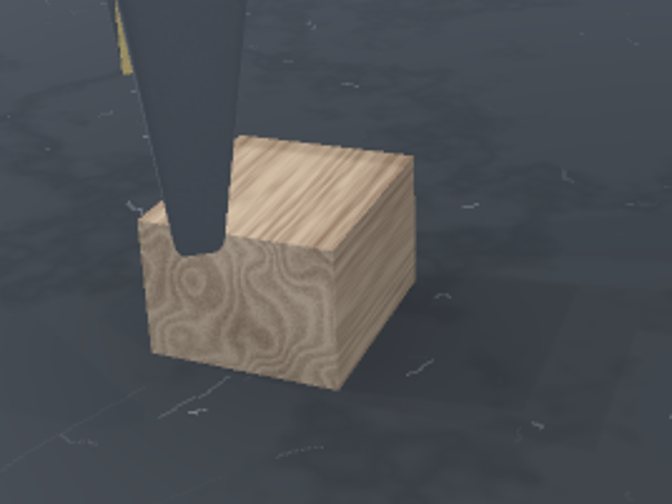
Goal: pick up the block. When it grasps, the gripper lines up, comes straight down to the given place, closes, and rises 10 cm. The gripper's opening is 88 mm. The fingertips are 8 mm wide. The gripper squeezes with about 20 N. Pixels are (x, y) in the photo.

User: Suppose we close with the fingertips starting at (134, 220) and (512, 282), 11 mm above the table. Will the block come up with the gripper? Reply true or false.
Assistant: true
